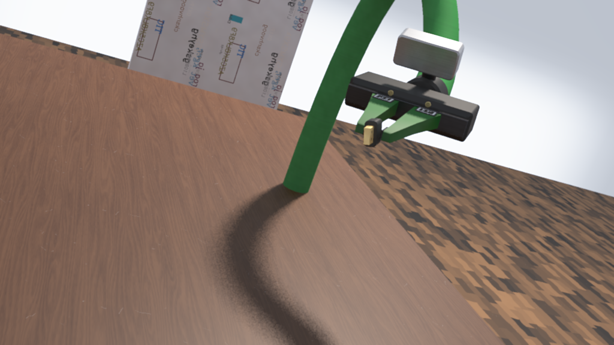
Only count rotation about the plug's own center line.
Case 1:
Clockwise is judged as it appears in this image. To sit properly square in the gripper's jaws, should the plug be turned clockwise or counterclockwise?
Clockwise
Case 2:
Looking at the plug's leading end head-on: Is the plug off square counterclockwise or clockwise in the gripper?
Counterclockwise
